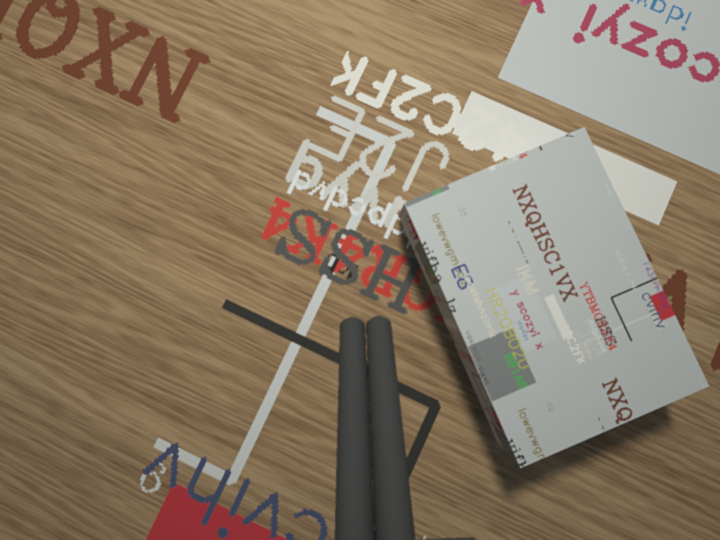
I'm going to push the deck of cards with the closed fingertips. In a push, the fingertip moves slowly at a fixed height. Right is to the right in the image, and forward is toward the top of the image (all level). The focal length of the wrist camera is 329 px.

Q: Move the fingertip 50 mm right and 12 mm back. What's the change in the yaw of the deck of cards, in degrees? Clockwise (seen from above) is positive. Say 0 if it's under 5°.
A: -25
